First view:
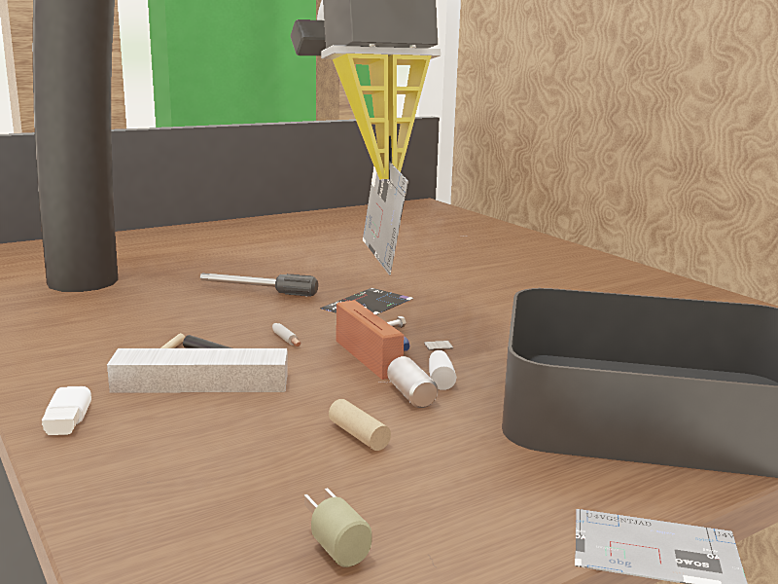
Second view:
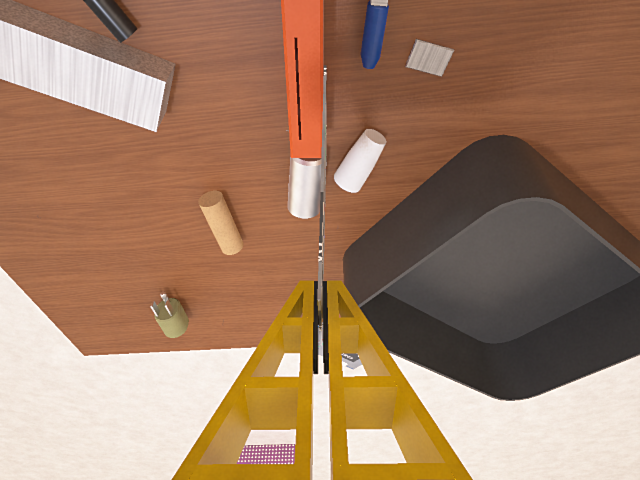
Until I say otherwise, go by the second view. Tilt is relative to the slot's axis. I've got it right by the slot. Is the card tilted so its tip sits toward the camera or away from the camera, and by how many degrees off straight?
Tip toward the camera, 19°
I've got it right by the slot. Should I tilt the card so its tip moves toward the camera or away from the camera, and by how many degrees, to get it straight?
Tip away from the camera, 19°
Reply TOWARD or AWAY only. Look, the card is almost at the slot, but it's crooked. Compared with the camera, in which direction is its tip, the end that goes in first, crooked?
TOWARD
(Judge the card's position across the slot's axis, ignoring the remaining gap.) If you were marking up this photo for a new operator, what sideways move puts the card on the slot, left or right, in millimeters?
Left, 12.7 mm
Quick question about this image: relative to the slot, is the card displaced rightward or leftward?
It's displaced rightward.
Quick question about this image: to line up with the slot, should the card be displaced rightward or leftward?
It should be displaced leftward.
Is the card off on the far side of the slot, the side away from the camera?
No
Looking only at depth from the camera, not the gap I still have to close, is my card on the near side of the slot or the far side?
It's on the near side.
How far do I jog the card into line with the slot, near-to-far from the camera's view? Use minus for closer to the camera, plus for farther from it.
+14.8 mm
